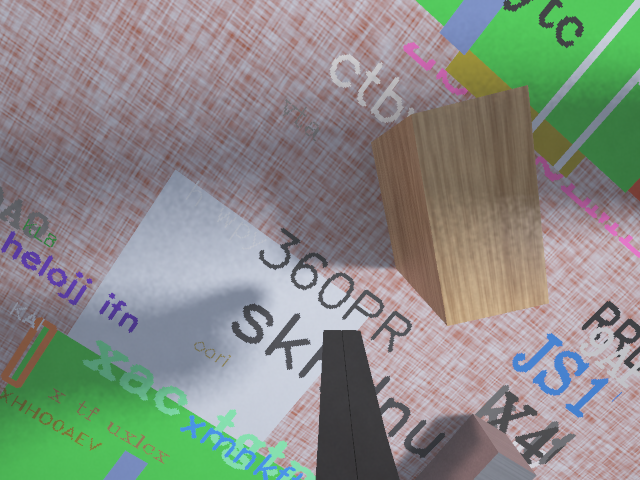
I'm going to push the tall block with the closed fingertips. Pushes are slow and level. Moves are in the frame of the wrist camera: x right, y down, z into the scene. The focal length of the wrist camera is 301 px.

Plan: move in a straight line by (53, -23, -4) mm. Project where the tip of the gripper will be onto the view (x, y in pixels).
(486, 280)

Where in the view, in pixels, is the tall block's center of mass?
(441, 205)

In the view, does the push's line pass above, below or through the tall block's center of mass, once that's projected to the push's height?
Below it

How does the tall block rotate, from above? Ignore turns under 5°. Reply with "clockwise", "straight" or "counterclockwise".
counterclockwise
